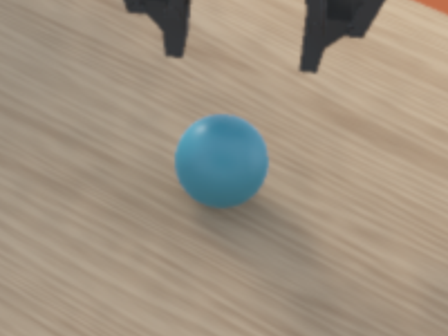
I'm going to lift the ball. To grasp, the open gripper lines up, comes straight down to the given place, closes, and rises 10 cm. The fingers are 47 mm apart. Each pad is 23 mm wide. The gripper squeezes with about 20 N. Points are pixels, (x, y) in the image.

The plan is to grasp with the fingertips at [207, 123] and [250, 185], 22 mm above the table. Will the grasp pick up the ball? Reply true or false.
true
